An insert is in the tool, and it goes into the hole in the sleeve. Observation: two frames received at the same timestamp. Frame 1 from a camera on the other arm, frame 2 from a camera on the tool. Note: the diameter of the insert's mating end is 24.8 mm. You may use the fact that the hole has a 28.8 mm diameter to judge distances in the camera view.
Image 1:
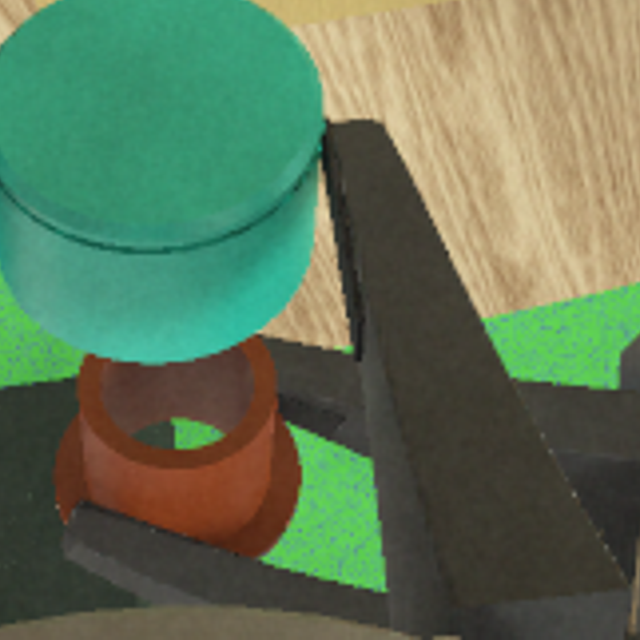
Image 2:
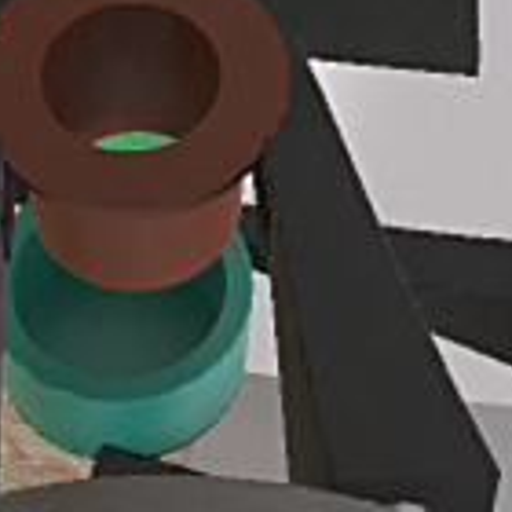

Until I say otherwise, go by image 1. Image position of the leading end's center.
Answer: (177, 383)
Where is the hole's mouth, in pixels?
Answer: (154, 231)
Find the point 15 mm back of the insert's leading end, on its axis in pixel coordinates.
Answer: (177, 439)
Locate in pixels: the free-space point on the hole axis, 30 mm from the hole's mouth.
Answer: (158, 367)
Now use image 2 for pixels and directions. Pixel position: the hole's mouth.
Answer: (118, 282)
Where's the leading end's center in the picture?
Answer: (136, 199)
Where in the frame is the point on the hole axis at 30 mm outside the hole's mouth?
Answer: (112, 170)
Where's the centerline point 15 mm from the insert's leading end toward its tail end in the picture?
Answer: (133, 132)
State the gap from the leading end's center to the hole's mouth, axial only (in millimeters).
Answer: 28.4 mm
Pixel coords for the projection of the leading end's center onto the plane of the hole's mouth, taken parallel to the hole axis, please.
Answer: (139, 301)
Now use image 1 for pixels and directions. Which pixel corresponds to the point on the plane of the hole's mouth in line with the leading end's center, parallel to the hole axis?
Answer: (175, 255)
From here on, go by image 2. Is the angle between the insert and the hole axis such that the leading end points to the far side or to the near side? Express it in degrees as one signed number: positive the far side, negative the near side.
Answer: 0
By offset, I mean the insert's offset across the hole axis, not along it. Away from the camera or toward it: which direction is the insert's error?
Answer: Toward the camera.
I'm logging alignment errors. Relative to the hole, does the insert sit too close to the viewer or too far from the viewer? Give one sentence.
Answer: It sits too close to the viewer.
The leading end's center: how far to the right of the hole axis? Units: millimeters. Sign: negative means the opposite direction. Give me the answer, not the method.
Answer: 2.7
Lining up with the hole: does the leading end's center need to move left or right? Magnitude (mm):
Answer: left, 2.7 mm
